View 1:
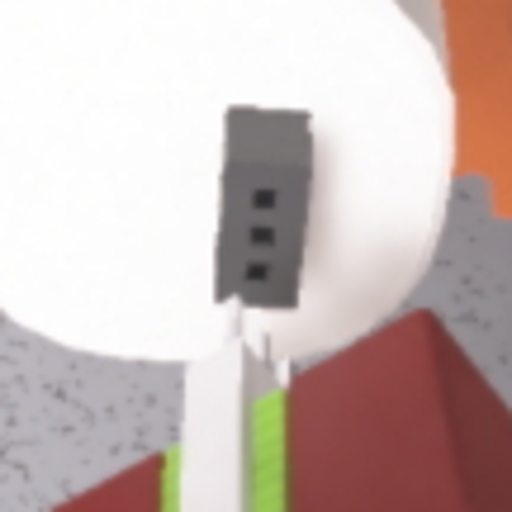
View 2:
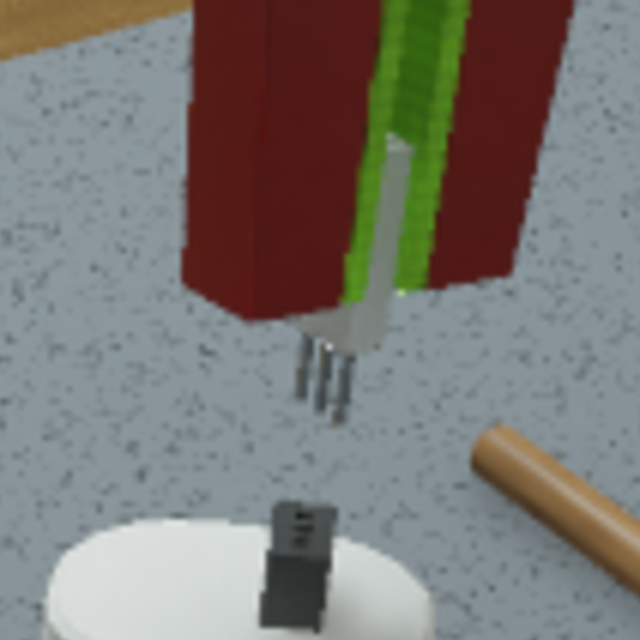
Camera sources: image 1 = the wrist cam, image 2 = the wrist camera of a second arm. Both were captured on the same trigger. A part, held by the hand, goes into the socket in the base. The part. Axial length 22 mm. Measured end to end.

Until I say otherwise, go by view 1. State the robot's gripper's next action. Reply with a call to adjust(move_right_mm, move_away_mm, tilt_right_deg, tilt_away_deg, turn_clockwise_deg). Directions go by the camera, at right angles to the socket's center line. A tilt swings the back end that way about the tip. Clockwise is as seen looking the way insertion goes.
adjust(0.0, 0.0, 0, 0, 39)
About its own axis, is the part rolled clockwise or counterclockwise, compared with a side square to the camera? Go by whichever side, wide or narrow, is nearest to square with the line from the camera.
Counterclockwise
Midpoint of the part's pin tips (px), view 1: x=260, y=334
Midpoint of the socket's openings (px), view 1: x=261, y=237
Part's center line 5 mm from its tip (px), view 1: x=260, y=388
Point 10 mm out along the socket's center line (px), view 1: x=260, y=336
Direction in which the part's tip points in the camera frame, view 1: [0.00, -0.62, 0.78]
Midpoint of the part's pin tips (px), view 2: x=319, y=412
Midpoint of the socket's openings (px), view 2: x=303, y=529
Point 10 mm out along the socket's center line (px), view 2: x=319, y=410
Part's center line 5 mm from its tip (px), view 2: x=327, y=350
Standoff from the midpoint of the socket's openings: 9.8 mm
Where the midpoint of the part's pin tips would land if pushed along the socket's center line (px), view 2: x=303, y=529
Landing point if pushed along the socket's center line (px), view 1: x=261, y=237
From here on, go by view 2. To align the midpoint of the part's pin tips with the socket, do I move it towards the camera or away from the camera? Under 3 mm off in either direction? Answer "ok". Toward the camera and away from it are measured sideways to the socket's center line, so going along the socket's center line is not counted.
ok
